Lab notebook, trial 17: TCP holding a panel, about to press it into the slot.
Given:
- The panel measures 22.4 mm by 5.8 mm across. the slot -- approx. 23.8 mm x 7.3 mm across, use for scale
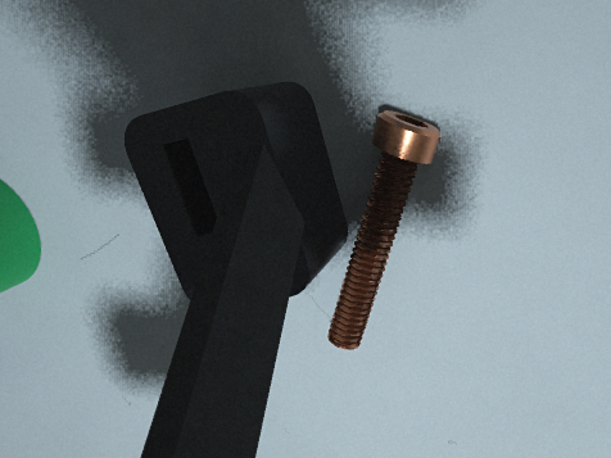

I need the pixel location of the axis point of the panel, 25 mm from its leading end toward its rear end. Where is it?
(252, 271)

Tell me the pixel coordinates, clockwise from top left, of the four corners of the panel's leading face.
(239, 148), (264, 142), (305, 221), (282, 225)

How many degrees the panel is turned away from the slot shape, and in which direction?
2° clockwise

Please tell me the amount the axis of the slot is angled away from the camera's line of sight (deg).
31

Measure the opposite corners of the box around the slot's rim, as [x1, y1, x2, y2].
[162, 138, 220, 236]

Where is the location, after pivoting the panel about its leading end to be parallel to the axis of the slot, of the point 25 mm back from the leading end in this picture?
(226, 214)

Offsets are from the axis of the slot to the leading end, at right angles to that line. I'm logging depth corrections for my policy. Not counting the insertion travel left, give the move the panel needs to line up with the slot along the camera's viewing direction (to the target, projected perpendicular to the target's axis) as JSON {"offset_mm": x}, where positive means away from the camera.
{"offset_mm": 29.1}

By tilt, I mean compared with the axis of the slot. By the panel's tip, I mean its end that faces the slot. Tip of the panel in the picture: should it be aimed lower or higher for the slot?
lower

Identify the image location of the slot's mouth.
(192, 189)

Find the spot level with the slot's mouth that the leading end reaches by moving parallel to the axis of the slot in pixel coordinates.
(298, 173)

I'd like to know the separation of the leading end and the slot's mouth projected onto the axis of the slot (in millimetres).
17.1

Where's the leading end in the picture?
(274, 187)
